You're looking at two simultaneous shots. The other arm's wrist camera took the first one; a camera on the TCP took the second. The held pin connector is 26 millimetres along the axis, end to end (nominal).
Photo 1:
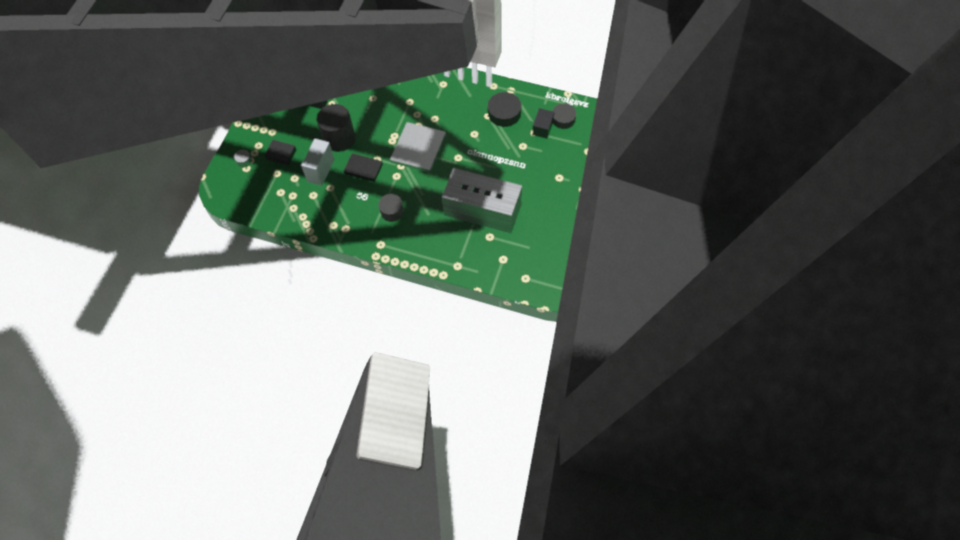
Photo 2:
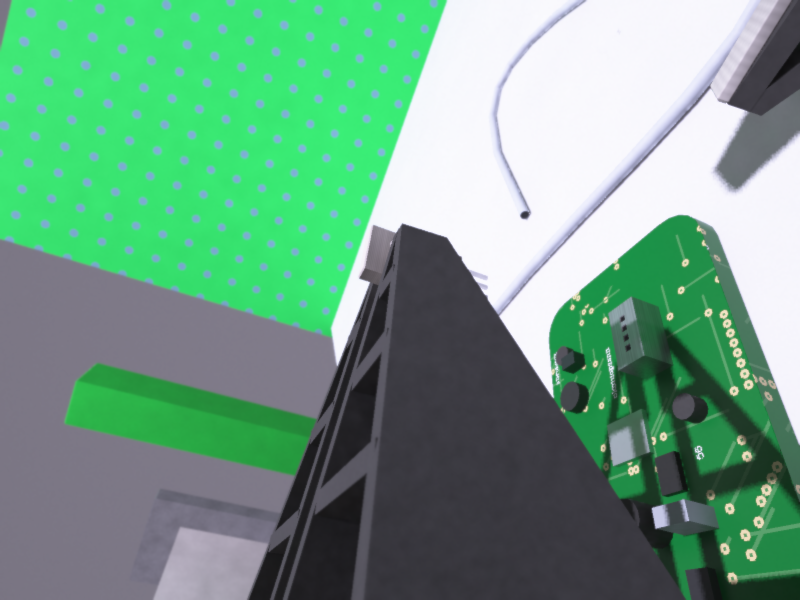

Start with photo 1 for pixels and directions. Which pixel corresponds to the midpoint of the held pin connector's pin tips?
[468, 79]
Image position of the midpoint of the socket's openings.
[481, 191]
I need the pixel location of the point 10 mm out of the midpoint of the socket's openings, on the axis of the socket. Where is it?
[480, 164]
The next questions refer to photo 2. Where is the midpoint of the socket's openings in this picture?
[625, 332]
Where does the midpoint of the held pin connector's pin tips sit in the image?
[487, 292]
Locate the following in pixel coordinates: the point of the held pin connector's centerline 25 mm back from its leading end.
[372, 253]
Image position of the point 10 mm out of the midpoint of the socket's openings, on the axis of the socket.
[587, 319]
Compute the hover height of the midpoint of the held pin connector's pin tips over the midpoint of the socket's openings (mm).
34.2 mm
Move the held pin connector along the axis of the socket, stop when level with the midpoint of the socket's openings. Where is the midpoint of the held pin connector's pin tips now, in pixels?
[624, 340]
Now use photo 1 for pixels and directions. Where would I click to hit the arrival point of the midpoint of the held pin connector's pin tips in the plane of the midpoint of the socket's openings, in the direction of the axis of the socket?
[475, 187]
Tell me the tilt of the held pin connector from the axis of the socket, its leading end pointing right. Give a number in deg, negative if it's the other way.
0
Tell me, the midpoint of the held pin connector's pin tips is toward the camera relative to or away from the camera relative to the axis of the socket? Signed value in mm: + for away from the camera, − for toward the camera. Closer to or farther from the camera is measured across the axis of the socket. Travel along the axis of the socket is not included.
+1.1
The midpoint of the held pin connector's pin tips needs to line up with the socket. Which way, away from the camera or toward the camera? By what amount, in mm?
Toward, 1.1 mm
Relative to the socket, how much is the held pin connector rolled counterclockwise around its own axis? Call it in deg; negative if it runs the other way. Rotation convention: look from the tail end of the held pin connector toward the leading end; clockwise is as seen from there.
0
